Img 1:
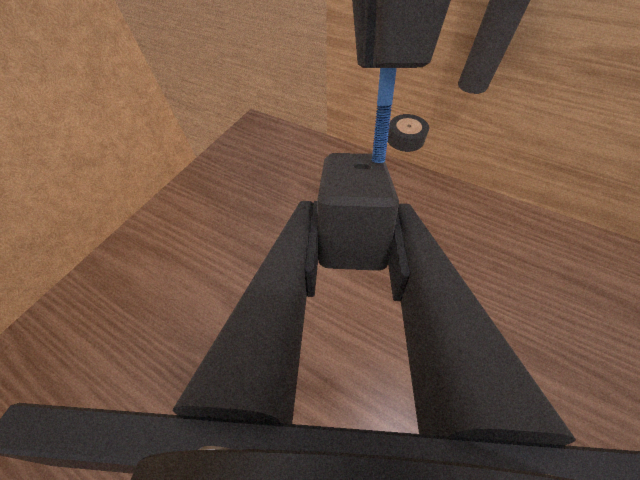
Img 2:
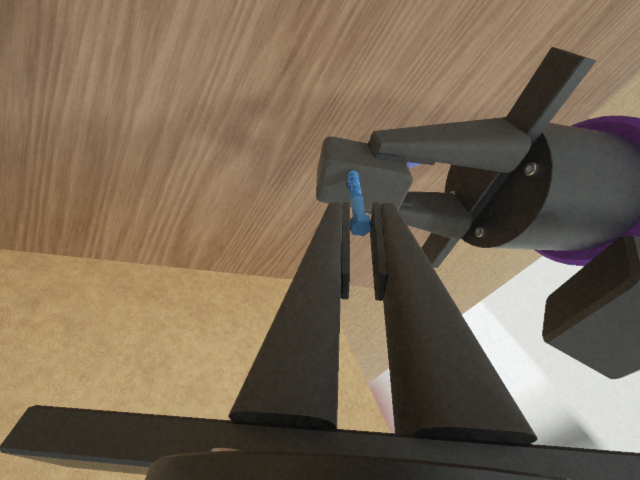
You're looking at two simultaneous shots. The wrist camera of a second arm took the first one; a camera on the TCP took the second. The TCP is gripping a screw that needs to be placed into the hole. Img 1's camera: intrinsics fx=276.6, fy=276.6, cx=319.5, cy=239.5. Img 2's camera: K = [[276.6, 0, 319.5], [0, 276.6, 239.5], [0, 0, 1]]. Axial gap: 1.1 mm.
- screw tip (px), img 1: [378, 160]
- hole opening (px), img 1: [362, 165]
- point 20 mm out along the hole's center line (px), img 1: [369, 87]
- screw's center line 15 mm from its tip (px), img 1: [384, 103]
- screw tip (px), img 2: [352, 175]
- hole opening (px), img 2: [352, 184]
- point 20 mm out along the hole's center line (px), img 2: [356, 219]
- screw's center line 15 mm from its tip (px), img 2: [356, 200]
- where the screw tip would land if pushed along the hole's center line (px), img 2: [352, 173]
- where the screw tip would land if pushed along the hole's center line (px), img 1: [377, 164]

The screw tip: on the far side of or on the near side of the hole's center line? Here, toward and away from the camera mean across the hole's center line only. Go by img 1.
far side

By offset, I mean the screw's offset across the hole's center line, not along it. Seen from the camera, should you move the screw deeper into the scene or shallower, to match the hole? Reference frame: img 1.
Shallower

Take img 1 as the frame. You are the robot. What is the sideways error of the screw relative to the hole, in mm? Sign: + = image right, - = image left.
+4.4 mm

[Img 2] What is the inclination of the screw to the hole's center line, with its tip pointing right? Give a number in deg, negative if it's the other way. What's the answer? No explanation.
-1

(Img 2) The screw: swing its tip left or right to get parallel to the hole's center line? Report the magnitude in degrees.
1 degree right
